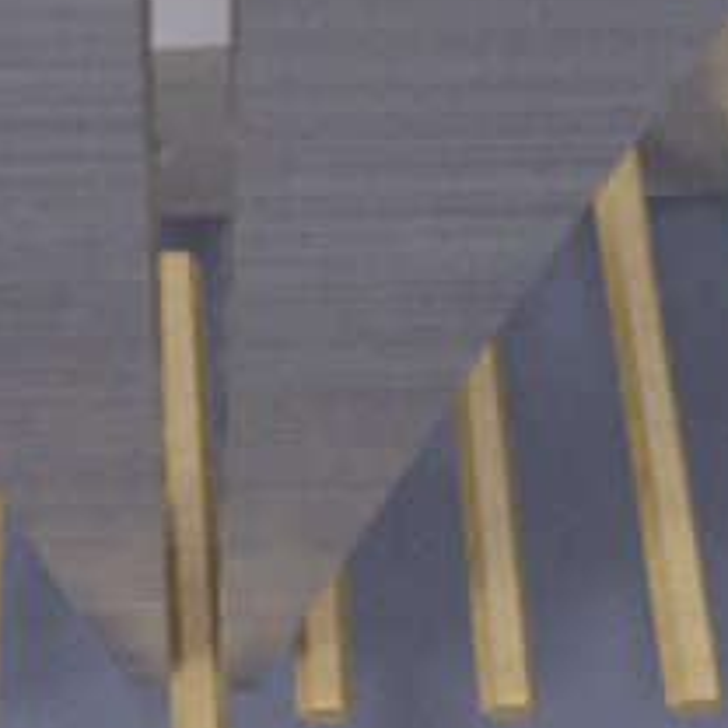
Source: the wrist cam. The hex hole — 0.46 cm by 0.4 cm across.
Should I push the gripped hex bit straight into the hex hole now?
Not yet. Tilt the gripped hex bit's back end 2° to the left, pivoting on its tip. Roll it 3° anticlockwise, as seen from its back end. Shift the gripped hex bit 2.5 mm to the left. Then push it straight in.
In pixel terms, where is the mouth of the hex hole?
(148, 151)
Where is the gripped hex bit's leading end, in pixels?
(175, 264)
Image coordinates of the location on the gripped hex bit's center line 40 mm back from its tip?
(197, 675)
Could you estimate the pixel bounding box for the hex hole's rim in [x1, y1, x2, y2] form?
[124, 135, 172, 167]
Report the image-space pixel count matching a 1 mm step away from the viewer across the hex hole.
7.8
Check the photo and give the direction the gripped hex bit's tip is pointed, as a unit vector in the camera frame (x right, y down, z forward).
[-0.04, -0.89, 0.45]
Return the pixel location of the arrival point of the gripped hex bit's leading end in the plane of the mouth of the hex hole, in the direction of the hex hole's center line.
(175, 151)
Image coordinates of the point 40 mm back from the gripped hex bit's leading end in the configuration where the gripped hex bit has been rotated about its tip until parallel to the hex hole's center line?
(175, 676)
